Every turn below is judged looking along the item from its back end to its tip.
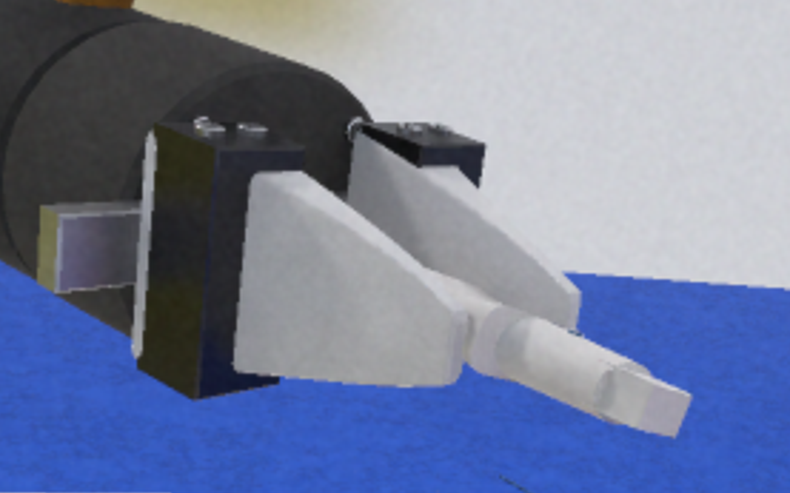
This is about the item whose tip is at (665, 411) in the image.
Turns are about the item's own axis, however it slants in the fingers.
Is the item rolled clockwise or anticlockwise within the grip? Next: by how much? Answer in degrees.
Anticlockwise, 19°
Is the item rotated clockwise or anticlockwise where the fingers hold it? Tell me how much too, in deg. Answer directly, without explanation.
Anticlockwise, 19°
